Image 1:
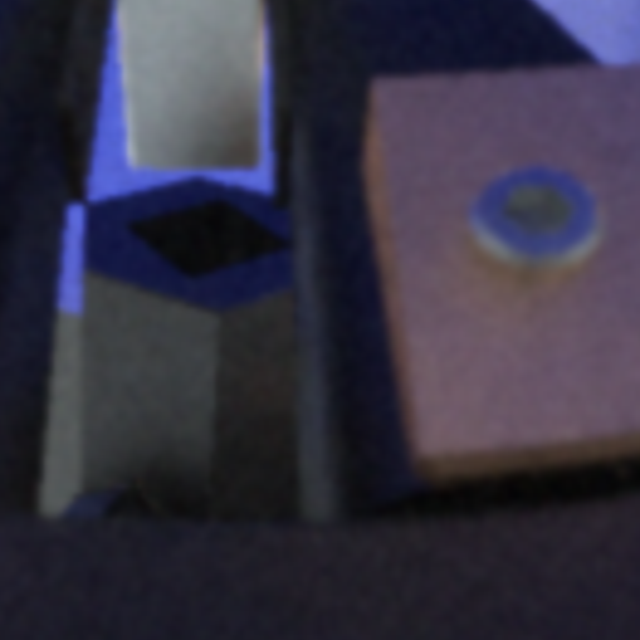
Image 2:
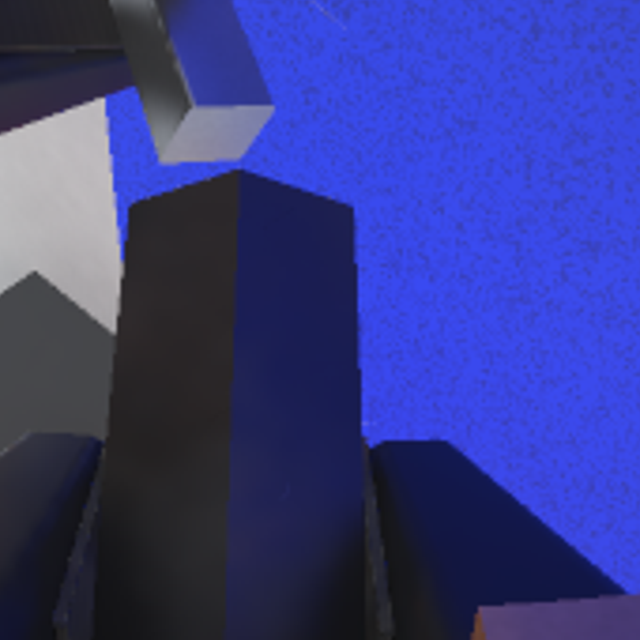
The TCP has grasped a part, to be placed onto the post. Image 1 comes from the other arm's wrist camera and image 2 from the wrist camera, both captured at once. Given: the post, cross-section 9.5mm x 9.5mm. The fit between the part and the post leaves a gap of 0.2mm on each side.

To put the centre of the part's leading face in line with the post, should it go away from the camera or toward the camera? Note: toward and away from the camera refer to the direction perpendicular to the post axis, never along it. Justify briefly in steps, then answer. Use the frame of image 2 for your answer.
Image 2: leading end at [242, 235], post at [217, 135]
Image 1: leading end at [206, 236], post at [197, 124]
Let g be the gap along the axis, d the offset away from image 2's camera, and s the offset to the right in image 2
s ≈ -0.9 mm
In image 2 it looks 9.4 mm out along the axis: 0.87 g + 0.49 d = 9.4
In image 1 it looks 0.5 mm across the axis (right is positive): -0.81 d + 0.58 s = 0.5
Solving: g = 11.5 mm, d = -1.3 mm
So: Away
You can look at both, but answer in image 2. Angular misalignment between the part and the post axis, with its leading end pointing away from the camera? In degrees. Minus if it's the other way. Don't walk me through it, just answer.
9
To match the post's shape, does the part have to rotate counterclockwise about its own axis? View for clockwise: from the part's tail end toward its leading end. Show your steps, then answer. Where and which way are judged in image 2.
Across its leading end, its midline runs from [149, 260] to [346, 205]
Matched to the post, that would run from [200, 282] to [293, 177]
So it's rolled about 35° clockwise
So: Yes
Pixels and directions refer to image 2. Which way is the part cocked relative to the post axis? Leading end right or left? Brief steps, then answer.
Leading end at [242, 235]
30 mm back along its center line: [233, 563]
If it were straight, that would be at [356, 548]
The difference has a component of 118.0 px left
At about 12.42 px/mm, that's 118.0 / 12.42 = 9.5 mm
Its tail end leans asin(9.5 / 30) = 18° that way, so its leading end points right
So: Right
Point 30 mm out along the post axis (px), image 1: [204, 346]
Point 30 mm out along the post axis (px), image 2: [321, 420]
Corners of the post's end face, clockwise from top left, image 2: [191, 107], [278, 105], [239, 159], [157, 163]
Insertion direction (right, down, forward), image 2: [-0.32, -0.84, 0.43]
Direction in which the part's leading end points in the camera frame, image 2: [0.02, -0.84, 0.54]
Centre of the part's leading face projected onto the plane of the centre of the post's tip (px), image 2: [206, 132]
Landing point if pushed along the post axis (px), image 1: [204, 138]
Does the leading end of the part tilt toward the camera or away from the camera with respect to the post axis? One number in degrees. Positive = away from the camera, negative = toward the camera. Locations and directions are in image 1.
20
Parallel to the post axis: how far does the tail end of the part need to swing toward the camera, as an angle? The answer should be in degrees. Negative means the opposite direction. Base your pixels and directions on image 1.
-20
